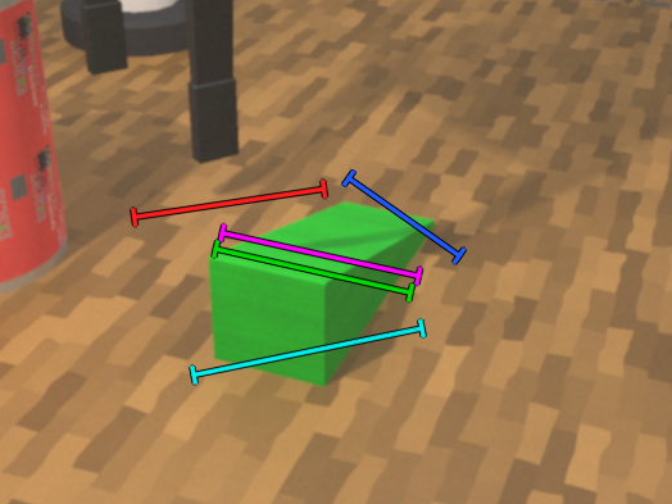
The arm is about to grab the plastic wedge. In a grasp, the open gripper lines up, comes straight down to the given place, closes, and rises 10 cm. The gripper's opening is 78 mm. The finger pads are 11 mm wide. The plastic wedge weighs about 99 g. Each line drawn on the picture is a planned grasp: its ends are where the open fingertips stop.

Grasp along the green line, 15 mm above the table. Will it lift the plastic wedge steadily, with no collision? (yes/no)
yes
